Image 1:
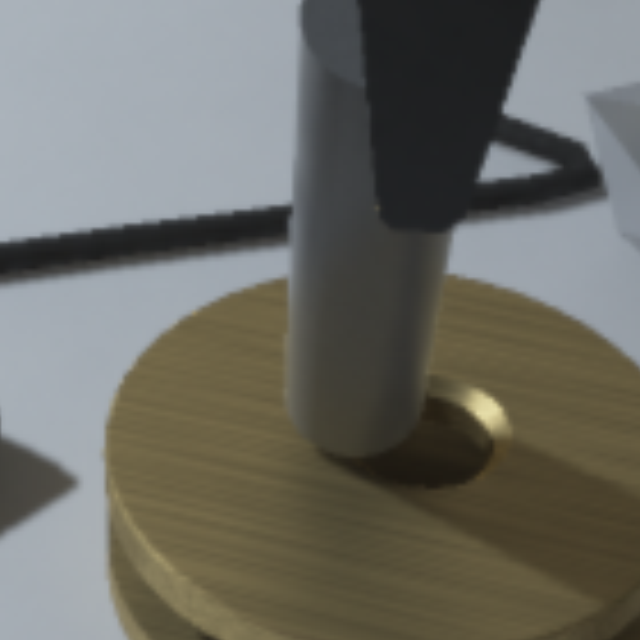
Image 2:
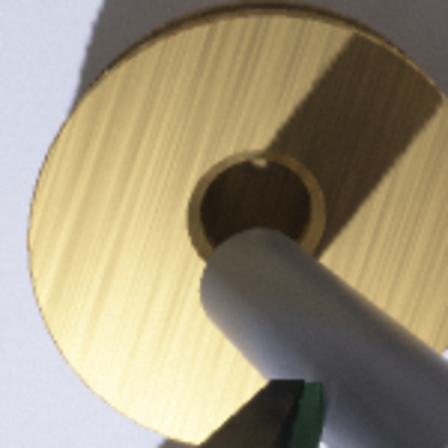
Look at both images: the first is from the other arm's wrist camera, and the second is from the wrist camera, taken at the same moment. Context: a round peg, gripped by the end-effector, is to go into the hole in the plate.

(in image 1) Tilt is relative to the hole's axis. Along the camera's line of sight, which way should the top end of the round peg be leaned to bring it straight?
Away from the camera
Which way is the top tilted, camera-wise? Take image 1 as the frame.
Toward the camera.
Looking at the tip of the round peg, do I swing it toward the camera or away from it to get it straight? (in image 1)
Toward
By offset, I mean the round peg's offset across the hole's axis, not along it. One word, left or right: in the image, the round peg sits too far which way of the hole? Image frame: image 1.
left
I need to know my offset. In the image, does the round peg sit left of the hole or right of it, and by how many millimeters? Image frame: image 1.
Left of it, 7 mm
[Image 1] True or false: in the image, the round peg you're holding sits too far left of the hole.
True
